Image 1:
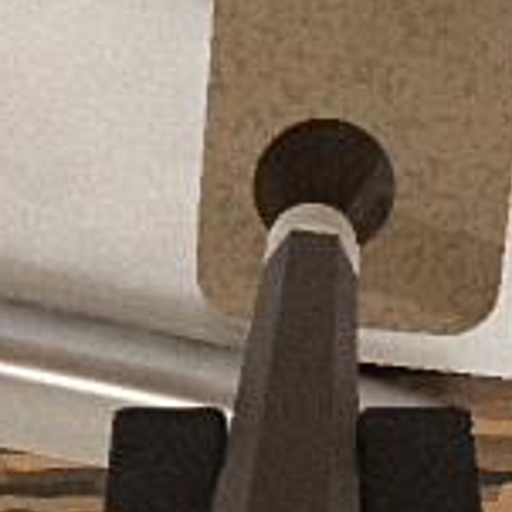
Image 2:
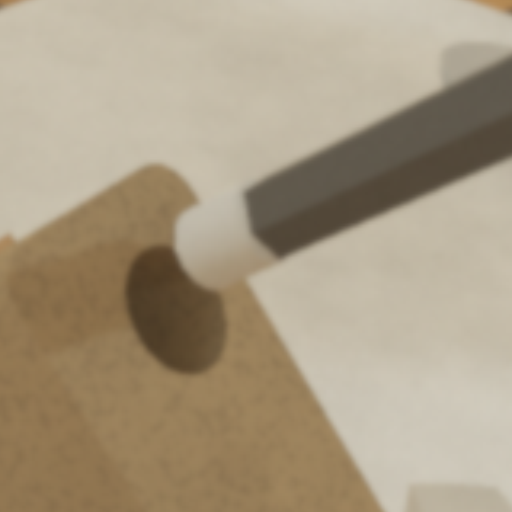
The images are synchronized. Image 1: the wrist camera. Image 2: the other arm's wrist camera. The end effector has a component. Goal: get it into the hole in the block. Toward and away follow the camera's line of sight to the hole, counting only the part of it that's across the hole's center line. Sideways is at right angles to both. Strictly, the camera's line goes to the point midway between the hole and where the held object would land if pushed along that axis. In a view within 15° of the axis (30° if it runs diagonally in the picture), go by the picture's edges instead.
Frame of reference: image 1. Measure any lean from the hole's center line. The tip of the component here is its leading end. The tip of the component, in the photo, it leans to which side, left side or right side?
right
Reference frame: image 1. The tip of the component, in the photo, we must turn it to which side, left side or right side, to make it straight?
left
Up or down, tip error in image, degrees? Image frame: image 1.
Down 2°
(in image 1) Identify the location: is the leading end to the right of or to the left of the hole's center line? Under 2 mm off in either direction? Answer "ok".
ok
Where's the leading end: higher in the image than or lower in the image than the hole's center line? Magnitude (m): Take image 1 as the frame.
lower, 0.0049 m
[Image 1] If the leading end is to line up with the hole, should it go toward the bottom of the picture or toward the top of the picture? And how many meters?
up, 0.0049 m
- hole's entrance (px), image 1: [323, 187]
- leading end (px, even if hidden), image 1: [312, 244]
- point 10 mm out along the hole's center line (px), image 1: [325, 209]
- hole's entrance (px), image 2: [177, 309]
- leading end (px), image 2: [199, 252]
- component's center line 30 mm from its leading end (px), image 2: [404, 156]
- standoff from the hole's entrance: 0.0070 m
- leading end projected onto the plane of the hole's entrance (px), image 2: [161, 271]
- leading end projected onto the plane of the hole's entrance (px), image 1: [311, 228]
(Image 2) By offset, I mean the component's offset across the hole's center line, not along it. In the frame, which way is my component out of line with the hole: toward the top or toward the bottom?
top
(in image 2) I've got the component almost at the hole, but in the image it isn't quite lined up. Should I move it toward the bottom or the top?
bottom
